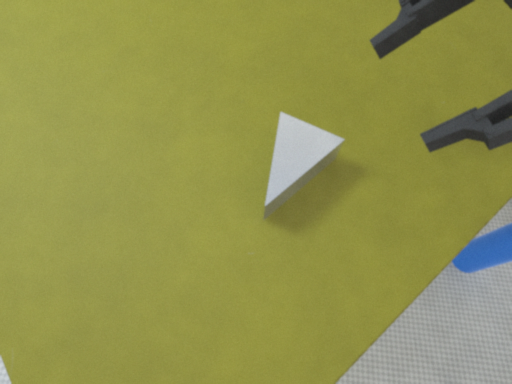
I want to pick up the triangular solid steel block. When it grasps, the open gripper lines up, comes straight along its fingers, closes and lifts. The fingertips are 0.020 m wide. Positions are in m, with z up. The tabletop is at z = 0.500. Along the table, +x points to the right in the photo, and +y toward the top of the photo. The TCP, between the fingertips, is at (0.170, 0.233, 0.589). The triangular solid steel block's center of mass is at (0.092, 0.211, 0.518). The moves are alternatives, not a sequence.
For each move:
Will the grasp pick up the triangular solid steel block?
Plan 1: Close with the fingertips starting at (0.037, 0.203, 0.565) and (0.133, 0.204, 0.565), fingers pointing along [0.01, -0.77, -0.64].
No.
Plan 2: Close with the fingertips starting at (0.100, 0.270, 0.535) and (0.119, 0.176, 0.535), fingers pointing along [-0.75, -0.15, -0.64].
No.
